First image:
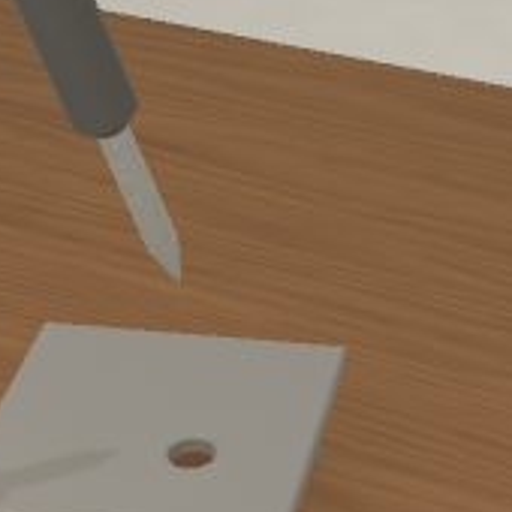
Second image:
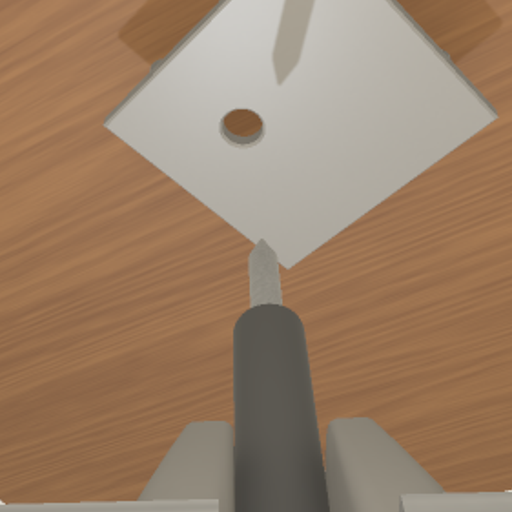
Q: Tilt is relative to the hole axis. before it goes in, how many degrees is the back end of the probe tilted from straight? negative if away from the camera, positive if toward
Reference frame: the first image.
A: +2.7°

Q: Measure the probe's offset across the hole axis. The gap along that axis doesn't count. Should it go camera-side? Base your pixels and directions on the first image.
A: Yes.

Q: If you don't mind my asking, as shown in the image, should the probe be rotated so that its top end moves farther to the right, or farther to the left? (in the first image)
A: Its top end should move 14.7° farther to the right.

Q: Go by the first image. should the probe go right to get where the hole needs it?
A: no
